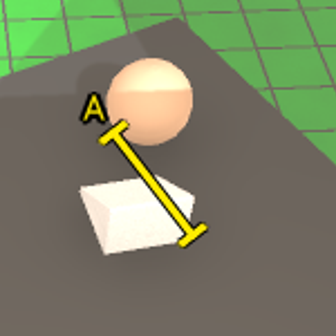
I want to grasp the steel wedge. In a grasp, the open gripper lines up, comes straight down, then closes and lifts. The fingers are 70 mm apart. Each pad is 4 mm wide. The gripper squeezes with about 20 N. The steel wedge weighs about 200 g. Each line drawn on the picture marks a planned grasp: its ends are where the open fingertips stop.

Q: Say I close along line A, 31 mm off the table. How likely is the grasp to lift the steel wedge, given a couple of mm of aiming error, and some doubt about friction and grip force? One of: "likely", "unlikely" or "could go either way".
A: unlikely
